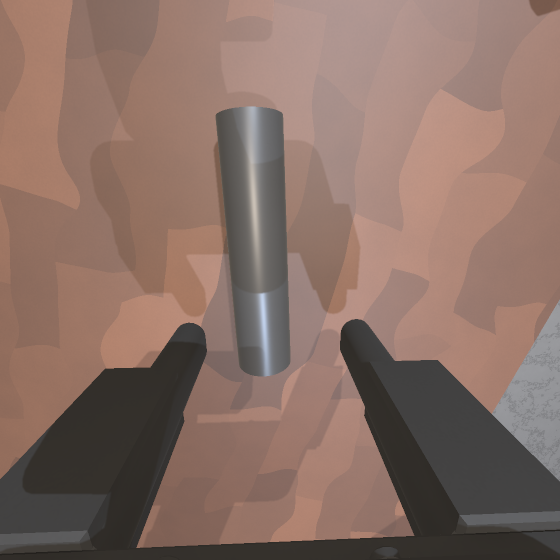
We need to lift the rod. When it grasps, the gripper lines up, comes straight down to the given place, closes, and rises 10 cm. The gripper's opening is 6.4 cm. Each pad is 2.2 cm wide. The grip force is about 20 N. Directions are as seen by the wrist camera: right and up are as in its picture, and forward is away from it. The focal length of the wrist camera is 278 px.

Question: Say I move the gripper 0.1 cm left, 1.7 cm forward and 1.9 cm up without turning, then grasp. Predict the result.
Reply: It's held firmly, and lifts cleanly.
